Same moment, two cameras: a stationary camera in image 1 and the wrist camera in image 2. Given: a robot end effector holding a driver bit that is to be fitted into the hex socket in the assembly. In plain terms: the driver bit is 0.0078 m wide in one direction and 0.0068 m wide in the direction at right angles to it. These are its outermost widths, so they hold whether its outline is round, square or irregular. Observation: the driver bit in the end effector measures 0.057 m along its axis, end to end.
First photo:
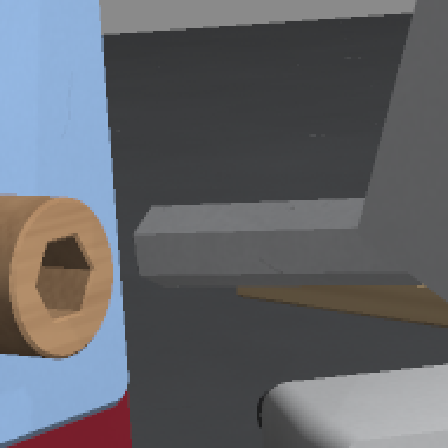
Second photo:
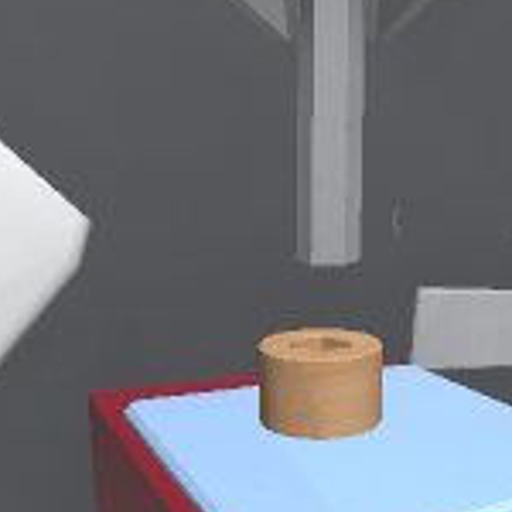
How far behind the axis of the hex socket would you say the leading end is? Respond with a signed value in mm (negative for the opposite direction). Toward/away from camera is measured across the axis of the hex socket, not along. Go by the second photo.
-3.3

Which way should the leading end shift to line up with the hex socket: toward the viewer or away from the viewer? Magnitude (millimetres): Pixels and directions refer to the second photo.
3.3 mm away

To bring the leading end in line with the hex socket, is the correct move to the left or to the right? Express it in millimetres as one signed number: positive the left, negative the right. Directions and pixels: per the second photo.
+1.1

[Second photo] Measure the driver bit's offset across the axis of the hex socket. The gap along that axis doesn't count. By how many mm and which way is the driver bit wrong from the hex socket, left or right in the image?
1.1 mm right

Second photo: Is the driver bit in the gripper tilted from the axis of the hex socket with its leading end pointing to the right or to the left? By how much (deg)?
1 degree left

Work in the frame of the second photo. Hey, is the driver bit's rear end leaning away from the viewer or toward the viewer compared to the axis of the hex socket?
Toward

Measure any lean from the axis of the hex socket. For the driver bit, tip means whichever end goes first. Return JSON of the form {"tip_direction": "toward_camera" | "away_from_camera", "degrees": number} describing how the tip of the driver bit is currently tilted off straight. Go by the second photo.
{"tip_direction": "away_from_camera", "degrees": 3}
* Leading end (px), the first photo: [154, 247]
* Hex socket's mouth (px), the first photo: [65, 278]
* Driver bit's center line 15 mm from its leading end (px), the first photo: [284, 243]
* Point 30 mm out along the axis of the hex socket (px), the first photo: [323, 295]
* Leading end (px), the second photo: [327, 262]
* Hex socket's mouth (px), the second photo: [320, 342]
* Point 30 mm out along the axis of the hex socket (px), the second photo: [317, 107]
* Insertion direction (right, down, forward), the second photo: [0.01, 1.00, 0.05]
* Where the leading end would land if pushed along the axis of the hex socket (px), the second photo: [328, 348]
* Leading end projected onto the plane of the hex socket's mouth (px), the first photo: [66, 242]

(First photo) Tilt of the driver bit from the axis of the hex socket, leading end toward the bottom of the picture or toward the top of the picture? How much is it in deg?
4 degrees down

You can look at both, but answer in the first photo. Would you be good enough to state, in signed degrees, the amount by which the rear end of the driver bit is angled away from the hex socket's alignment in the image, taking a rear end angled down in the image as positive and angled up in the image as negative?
-4°
